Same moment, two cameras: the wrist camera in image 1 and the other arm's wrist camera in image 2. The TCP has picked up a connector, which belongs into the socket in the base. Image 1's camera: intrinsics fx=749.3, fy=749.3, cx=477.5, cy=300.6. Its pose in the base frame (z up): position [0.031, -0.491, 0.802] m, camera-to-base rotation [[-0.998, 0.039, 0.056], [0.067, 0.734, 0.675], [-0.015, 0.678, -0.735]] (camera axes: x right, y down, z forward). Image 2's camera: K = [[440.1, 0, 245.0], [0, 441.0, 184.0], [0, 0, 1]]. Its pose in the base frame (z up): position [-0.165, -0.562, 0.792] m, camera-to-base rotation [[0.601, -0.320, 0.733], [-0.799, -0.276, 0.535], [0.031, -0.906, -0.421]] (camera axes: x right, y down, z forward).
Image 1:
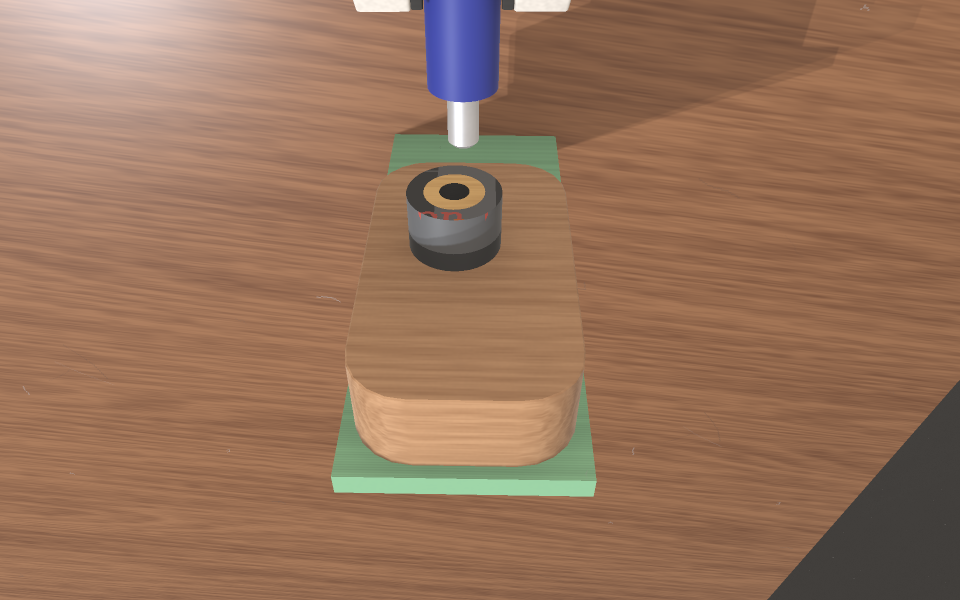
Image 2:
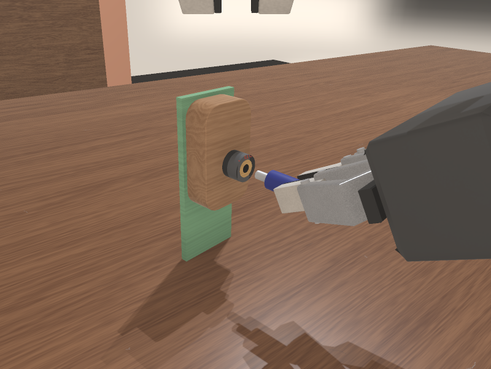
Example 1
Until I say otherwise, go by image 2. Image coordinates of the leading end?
[256, 174]
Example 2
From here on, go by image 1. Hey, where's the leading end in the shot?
[463, 143]
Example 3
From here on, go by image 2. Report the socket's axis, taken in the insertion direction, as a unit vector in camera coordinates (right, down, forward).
[-0.75, -0.30, 0.59]
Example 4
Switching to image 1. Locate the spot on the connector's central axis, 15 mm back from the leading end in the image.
[462, 62]
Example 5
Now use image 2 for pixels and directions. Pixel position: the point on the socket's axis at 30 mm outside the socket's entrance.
[284, 182]
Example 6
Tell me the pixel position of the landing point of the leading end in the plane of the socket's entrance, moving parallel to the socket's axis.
[244, 169]
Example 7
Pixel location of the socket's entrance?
[245, 168]
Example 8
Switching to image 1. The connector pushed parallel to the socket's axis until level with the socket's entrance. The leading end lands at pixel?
[463, 191]
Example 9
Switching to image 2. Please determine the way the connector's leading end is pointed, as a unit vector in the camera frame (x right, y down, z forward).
[-0.75, -0.31, 0.58]
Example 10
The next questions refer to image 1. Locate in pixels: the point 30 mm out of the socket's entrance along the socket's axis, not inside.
[451, 36]
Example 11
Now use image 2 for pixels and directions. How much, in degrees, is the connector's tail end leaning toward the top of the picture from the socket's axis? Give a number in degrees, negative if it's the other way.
-0.7
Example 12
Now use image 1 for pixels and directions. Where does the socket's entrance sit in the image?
[454, 191]
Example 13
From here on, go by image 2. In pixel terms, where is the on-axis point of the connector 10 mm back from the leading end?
[269, 179]
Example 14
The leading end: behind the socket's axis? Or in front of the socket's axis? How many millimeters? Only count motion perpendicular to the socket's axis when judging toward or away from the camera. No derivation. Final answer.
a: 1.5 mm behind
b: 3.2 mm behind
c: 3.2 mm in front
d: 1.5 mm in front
d
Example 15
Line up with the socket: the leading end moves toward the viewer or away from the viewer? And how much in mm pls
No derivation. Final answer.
1.5 mm away
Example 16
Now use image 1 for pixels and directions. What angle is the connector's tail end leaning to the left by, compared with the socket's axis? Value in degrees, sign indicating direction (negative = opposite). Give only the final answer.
0.0
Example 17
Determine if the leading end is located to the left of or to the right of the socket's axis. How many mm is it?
1.8 mm right
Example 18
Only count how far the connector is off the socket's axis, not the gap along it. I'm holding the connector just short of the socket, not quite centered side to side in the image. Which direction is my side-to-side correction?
Leftward.
